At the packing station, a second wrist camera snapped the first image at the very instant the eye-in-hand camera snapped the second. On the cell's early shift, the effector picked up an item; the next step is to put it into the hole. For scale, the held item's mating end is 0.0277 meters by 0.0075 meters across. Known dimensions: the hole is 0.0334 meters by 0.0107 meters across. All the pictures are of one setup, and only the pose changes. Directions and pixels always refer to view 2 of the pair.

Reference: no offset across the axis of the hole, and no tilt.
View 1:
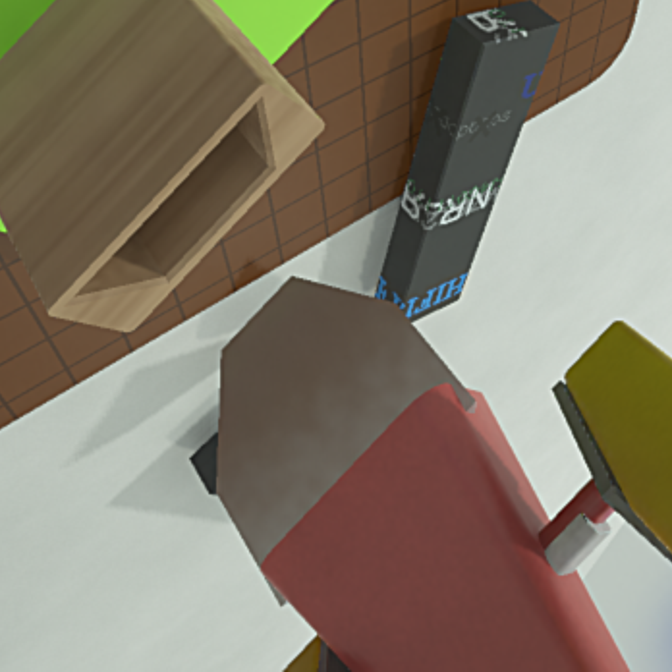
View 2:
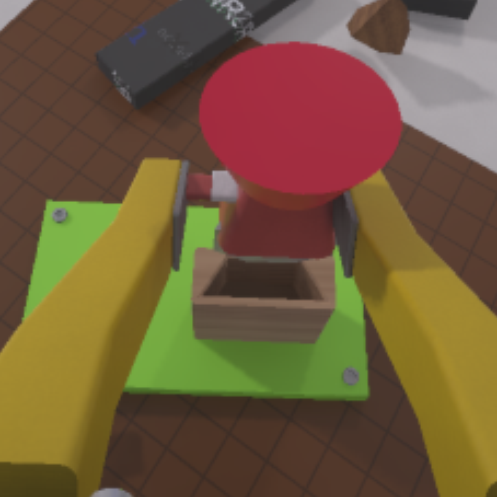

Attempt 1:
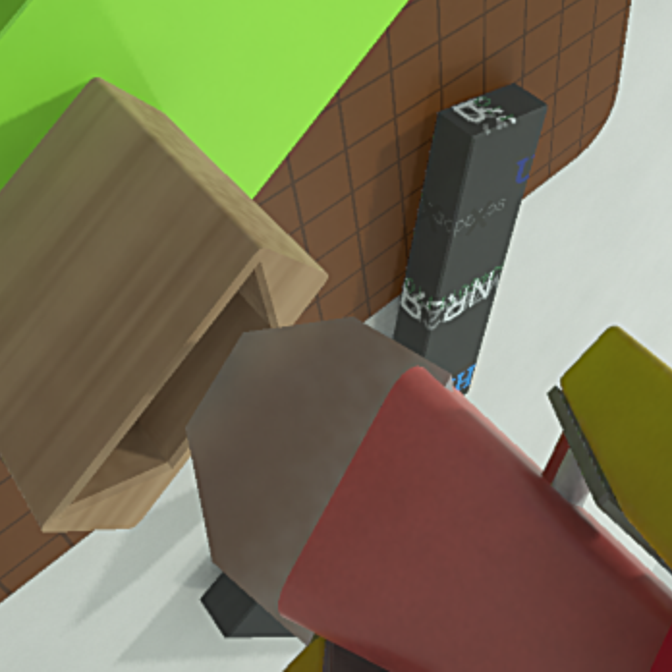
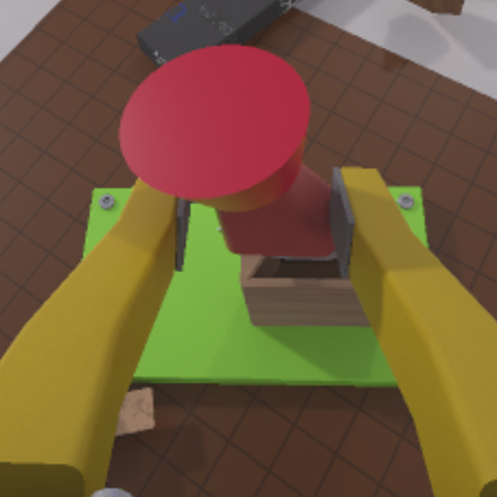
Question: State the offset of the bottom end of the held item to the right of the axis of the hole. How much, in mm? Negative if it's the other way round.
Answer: -3.4

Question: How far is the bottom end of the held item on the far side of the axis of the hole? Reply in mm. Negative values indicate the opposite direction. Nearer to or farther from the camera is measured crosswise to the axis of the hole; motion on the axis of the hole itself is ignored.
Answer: 0.0

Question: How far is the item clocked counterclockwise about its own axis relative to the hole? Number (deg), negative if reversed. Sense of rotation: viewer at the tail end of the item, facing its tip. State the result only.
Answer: -6
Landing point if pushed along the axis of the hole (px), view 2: [304, 255]
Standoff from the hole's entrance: 1.9 mm

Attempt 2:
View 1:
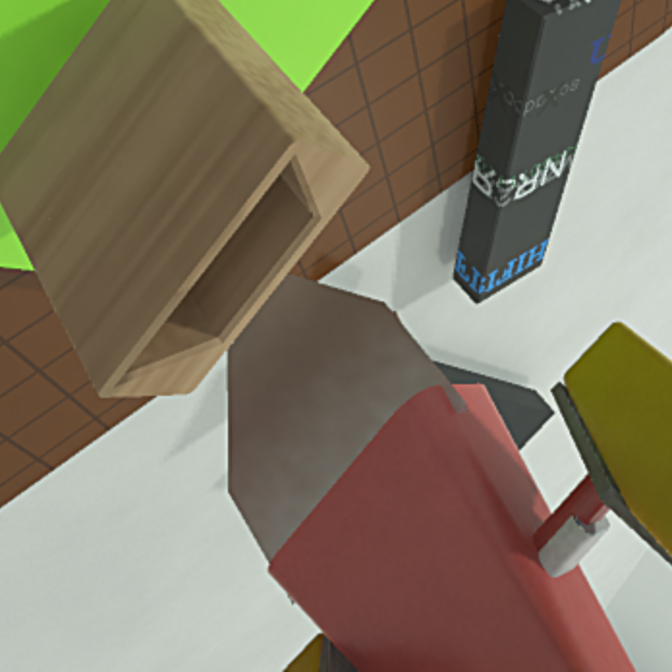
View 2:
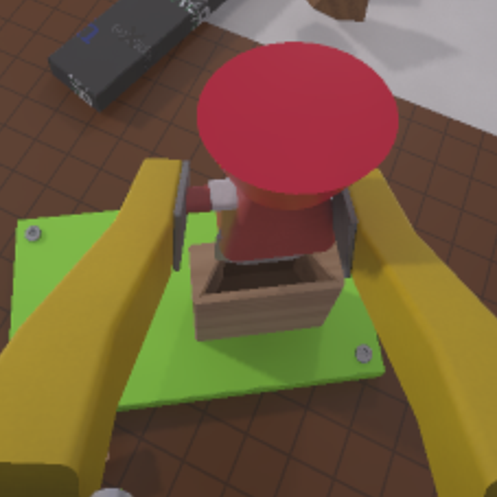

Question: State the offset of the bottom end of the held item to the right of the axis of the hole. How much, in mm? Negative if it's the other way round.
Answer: -0.2

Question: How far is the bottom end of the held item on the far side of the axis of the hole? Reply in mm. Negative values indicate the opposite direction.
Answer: 0.6

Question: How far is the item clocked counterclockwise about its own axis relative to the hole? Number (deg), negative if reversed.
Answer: 0

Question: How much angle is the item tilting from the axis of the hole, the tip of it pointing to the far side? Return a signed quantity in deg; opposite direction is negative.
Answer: 0
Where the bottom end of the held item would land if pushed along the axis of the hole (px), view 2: [265, 263]
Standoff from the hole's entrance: 5.9 mm

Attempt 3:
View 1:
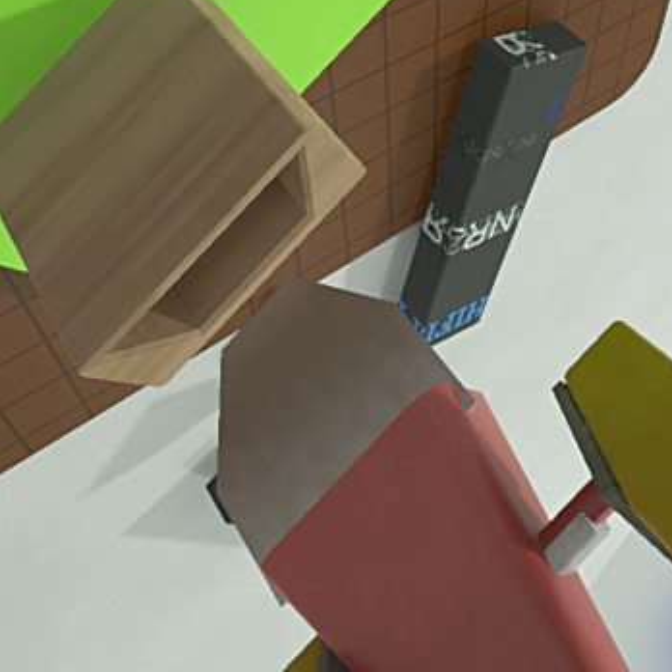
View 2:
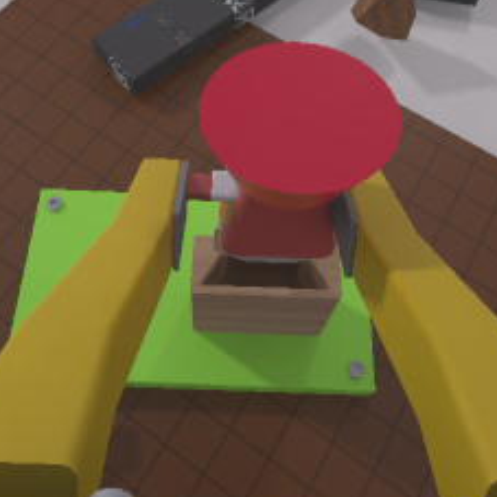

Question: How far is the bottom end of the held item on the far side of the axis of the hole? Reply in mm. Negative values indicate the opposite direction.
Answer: -0.1

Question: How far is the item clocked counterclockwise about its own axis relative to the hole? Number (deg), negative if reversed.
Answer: 0

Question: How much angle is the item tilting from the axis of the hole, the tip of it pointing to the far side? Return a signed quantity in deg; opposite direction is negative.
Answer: 0
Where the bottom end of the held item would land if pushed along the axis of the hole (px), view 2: [266, 266]
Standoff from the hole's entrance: 8.3 mm
